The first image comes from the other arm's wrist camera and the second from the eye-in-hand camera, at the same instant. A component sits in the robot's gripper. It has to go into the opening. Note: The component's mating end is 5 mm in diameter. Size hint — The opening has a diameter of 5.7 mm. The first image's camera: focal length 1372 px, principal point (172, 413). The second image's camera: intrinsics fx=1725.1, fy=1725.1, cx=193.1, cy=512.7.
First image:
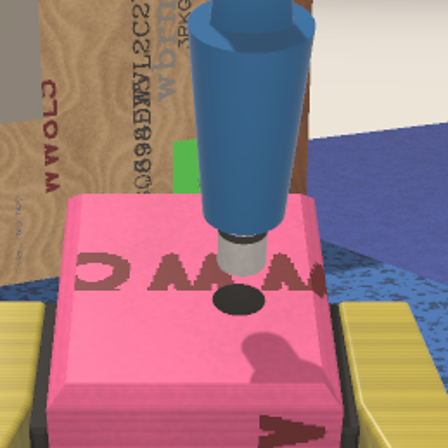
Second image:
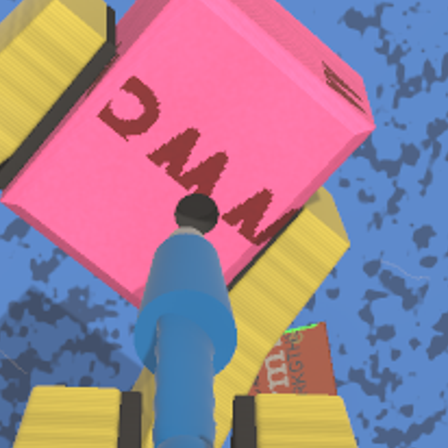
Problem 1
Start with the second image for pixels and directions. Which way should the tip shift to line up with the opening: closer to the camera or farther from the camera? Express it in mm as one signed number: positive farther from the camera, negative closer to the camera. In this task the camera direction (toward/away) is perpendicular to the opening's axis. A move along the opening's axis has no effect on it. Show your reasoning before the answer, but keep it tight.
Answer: The second image: tip at (186, 245), opening at (196, 214)
The first image: tip at (241, 262), opening at (238, 299)
Let g be the gap along the axis, d the offset away from the second image's camera, and s the offset to the right in the second image
s ≈ -1.3 mm
In the second image it looks 3.7 mm out along the axis: 0.37 g + 0.93 d + 0.01 s = 3.7
In the first image it looks 3.7 mm out along the axis: 0.8 g - 0.43 d + 0.42 s = 3.7
Solving: g = 6.1 mm, d = 1.5 mm
Answer: -1.5
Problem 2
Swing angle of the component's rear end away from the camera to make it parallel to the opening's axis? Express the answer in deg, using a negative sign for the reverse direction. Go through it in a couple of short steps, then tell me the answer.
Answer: If it were straight, the component would be seen about 23° from end-on
It's seen about 23° from end-on
Its rear end leans 23 - 23 = 0°
Answer: 0
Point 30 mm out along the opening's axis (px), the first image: (249, 37)
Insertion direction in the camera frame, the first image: [0.00, 0.74, 0.67]
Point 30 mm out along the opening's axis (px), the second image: (197, 315)
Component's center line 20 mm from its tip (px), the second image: (185, 313)
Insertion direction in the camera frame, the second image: [0.00, -0.52, 0.85]
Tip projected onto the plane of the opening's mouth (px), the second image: (186, 225)
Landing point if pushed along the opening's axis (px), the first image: (239, 311)
